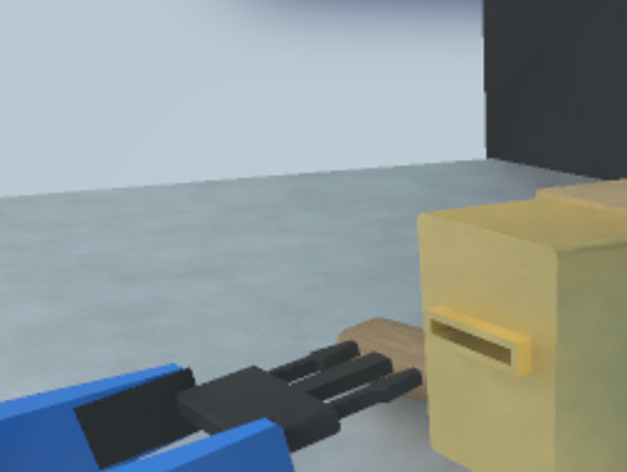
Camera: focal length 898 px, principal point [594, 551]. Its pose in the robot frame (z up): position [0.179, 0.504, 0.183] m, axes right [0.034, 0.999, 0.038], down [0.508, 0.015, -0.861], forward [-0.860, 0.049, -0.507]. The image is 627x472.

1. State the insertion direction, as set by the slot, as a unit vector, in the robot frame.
[-0.68, 0.73, 0.00]
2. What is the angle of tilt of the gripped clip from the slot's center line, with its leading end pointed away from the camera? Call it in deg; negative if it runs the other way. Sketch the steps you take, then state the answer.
If it were straight, the gripped clip would be seen about 60° from end-on
It's seen about 63° from end-on
Its rear end leans 63 - 60 = 3° away from the camera, so its leading end points toward the camera
=> -3
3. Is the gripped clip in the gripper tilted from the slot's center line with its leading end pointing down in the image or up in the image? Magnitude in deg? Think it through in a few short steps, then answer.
Leading end at [385, 361]
30 mm back along its center line: [286, 400]
If it were straight, that would be at [282, 385]
The difference has a component of 15.4 px down in the image
At about 4.13 px/mm, that's 15.4 / 4.13 = 3.7 mm
Its rear end leans asin(3.7 / 30) = 7° that way, so its leading end points up in the image
=> 7° up
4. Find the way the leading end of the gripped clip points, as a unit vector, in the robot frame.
[-0.68, 0.72, 0.13]
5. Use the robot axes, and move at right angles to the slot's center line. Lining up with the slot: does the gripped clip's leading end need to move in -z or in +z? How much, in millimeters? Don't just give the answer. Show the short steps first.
Move down in the image ≈ 0.0 mm, along [0.27, 0.25, -0.93]
Move away from the camera ≈ 0.2 mm, along [-0.68, -0.63, -0.37]
z: 0.0 × -0.93 + 0.2 × -0.37 = -0.1 mm
=> 0.1 mm -z
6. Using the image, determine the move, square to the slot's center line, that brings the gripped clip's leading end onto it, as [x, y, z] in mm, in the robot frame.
[-0.2, -0.1, -0.1]
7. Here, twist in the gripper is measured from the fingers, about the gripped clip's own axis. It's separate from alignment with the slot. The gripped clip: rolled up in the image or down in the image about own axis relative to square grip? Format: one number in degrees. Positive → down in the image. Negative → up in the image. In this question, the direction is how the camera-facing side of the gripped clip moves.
0
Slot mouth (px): [469, 341]
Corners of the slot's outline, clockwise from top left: [430, 318], [511, 349], [511, 366], [431, 333]
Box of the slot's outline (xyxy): [430, 318, 511, 366]
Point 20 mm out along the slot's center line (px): [411, 355]
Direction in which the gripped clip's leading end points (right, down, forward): [0.71, -0.45, 0.55]
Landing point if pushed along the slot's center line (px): [469, 341]
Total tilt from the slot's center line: 8°
